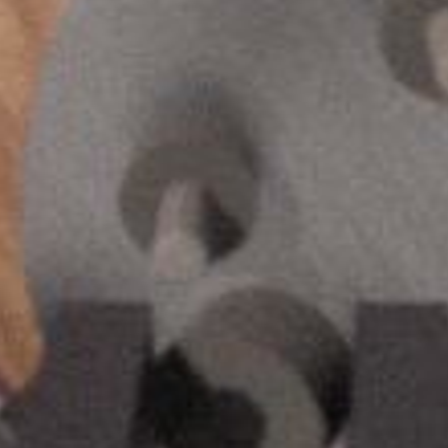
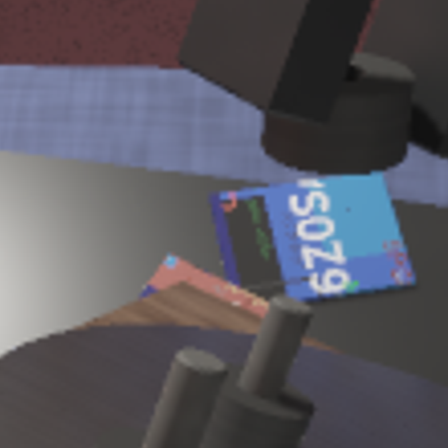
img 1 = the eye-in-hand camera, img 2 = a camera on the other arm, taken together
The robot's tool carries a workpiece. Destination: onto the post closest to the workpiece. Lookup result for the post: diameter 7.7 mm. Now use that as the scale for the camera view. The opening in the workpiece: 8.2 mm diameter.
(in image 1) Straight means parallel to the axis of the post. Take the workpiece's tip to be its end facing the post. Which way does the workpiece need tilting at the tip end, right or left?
Left

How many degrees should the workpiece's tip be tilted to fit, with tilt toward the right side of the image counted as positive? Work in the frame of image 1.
-21°

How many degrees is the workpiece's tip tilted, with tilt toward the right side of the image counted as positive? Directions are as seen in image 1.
21°

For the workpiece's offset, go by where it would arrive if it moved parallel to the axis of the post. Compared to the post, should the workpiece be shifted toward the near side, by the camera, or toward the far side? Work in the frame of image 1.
Toward the far side, 5.4 mm.

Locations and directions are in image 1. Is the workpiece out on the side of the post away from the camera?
No

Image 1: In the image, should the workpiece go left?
Yes

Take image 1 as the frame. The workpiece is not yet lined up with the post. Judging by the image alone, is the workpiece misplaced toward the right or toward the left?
Toward the right
